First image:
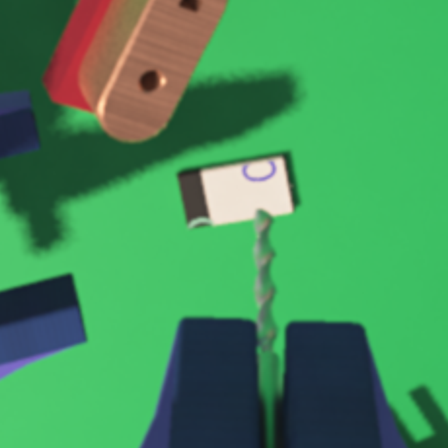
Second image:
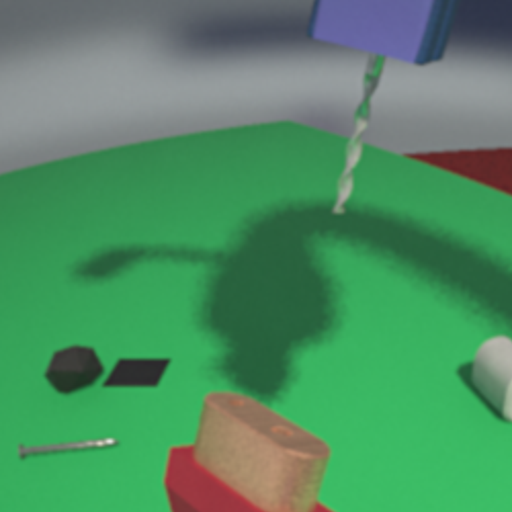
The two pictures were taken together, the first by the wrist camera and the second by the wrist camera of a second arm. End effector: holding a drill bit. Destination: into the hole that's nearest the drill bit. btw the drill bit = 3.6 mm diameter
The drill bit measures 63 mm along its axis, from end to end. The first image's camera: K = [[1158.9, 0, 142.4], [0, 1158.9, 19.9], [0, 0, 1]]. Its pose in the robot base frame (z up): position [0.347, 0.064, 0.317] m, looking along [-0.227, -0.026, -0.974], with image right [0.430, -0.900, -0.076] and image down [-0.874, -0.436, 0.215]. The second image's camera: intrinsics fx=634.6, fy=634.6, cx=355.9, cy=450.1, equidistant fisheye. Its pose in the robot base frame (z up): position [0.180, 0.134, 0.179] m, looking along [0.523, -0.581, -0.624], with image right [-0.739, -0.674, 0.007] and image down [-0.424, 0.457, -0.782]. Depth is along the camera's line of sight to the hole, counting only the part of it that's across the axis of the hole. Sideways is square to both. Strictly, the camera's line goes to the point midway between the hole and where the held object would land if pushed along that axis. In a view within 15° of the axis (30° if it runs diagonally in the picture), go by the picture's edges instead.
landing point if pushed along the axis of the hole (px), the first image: (159, 73)
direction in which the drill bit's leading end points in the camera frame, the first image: [0.08, -0.44, 0.90]
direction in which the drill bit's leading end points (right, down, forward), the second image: [-0.23, 0.71, 0.66]
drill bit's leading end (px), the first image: (264, 214)
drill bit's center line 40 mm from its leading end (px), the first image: (268, 385)

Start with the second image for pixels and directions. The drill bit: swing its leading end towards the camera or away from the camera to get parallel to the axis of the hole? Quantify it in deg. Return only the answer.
towards, 22°

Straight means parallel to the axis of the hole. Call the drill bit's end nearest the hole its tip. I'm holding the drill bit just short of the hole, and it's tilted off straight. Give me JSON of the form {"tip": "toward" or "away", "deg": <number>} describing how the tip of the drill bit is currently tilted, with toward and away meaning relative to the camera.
{"tip": "away", "deg": 22}

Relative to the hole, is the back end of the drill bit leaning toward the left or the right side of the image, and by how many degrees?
Toward the left side, 2 degrees

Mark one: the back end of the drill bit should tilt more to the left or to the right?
right
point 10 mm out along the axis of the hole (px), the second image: (291, 394)

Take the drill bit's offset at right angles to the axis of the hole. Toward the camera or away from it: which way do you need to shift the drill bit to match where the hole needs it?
Toward

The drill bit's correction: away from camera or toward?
Toward the camera.
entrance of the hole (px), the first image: (151, 81)
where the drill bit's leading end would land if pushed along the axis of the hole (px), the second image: (278, 426)
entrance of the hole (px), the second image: (281, 430)
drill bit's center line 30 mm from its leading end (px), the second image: (367, 94)
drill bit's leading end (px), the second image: (338, 211)
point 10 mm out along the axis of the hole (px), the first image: (166, 102)
